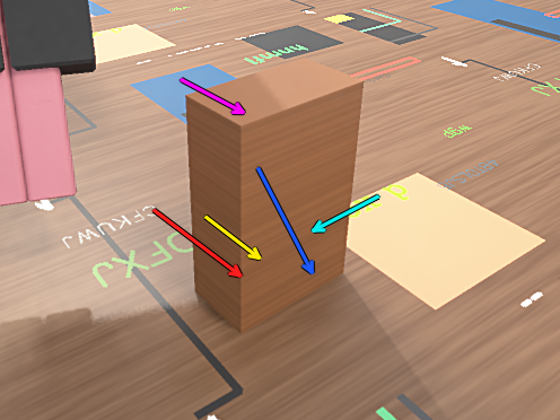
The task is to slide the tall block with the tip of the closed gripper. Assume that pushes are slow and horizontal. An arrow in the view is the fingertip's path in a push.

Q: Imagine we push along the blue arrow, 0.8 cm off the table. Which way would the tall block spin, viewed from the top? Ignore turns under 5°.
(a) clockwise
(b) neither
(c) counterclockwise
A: a
